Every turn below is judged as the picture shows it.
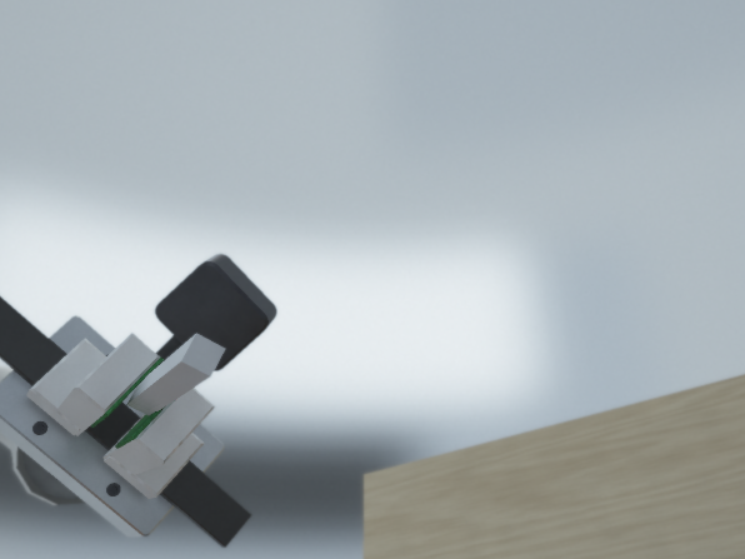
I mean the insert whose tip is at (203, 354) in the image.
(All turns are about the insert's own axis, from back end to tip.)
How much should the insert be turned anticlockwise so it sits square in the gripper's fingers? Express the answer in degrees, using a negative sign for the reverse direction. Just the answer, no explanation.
-15

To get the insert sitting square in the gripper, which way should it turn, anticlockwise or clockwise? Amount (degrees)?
clockwise, 15 degrees
